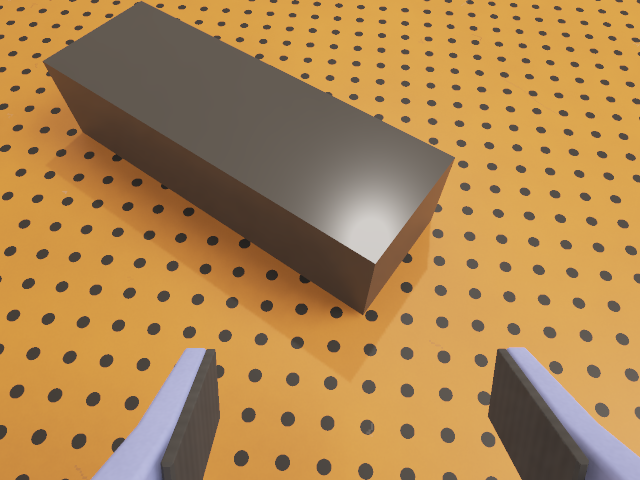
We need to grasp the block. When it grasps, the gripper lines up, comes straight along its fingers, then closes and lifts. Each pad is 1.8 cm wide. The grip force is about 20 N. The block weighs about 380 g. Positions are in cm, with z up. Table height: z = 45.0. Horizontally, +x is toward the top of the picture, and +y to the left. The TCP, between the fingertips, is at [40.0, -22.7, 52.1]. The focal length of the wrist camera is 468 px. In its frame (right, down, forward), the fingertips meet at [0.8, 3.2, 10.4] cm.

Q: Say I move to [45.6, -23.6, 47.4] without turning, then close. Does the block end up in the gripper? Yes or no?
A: No
